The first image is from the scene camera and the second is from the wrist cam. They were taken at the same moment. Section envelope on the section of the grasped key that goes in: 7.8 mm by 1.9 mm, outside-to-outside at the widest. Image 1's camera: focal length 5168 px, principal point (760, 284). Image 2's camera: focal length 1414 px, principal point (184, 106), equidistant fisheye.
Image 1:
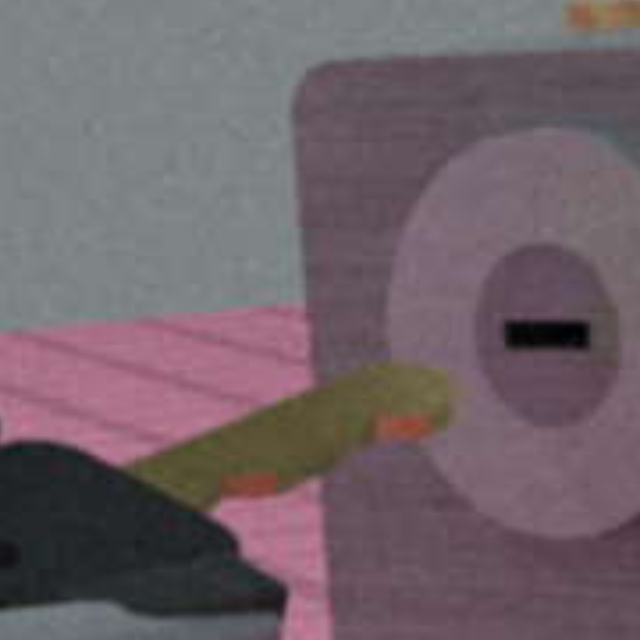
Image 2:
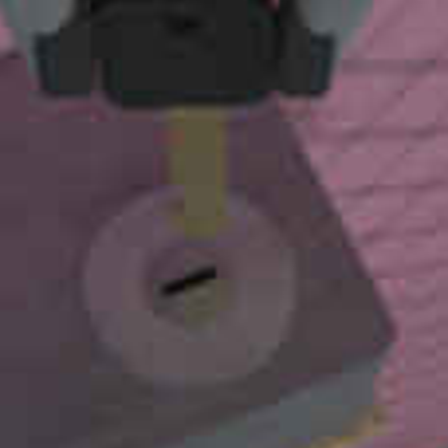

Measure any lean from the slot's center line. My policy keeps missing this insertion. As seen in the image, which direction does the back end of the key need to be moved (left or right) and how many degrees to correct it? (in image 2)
Right, 3 degrees
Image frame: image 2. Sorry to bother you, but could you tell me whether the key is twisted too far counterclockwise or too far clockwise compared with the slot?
Clockwise
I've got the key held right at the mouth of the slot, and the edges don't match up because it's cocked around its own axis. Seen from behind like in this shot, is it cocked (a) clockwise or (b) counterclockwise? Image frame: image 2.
a
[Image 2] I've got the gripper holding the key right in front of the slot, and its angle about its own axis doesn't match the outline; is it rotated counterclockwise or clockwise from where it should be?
It's rotated 24° clockwise from where it should be.
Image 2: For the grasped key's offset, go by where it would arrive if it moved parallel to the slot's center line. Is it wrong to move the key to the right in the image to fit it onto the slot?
Yes
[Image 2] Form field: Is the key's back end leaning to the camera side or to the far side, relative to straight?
The back end leans 7° to the far side.
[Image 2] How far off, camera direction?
3.5 mm too far from the camera.
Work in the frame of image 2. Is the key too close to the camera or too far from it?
Too far
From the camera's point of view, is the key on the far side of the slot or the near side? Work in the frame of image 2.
The far side
